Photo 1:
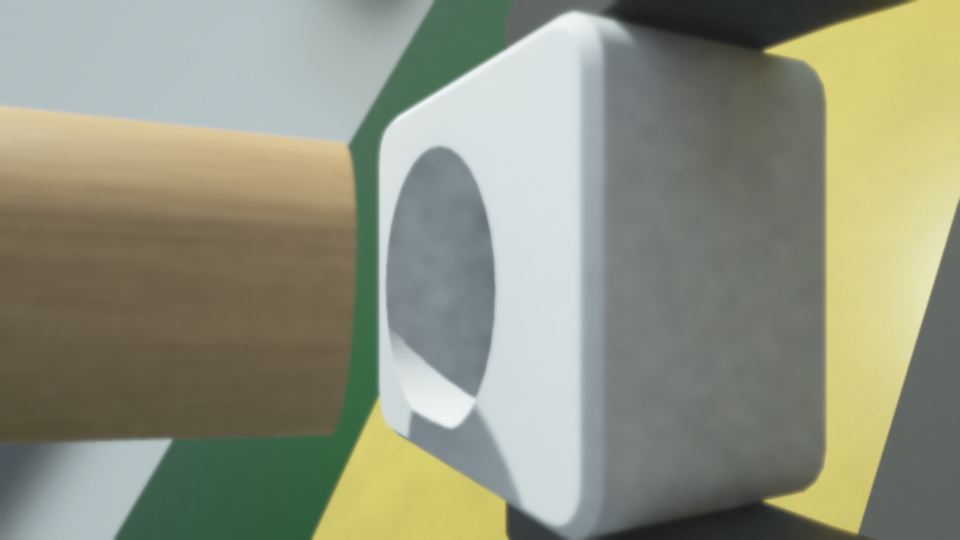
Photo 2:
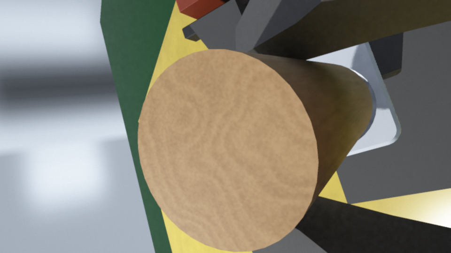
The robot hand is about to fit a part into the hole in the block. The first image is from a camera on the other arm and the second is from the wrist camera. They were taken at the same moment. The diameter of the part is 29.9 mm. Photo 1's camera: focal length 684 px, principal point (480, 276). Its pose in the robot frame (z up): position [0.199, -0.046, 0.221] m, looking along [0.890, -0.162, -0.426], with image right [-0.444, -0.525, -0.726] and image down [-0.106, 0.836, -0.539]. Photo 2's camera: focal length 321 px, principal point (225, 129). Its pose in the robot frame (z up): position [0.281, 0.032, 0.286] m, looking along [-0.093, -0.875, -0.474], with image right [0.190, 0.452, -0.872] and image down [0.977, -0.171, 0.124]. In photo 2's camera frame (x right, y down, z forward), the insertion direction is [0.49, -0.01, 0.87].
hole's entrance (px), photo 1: (430, 287)
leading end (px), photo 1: (333, 287)
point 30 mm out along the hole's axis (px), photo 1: (125, 289)
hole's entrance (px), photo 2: (331, 107)
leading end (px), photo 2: (325, 107)
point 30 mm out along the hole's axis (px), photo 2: (311, 102)
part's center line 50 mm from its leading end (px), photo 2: (275, 128)
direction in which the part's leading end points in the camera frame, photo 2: [0.48, -0.15, 0.86]
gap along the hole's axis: 10.8 mm
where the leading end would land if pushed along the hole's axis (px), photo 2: (331, 108)
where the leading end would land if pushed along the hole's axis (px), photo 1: (428, 287)
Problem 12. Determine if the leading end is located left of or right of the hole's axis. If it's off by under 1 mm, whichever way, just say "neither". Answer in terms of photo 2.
neither
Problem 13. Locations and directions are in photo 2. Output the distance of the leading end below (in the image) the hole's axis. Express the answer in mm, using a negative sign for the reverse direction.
0.5
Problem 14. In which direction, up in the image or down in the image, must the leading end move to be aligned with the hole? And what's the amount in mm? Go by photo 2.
up, 0.5 mm
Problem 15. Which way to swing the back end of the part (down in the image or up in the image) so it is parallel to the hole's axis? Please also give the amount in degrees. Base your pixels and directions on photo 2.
up, 8.0 deg
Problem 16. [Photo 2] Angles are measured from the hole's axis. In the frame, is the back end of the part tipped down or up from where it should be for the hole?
down
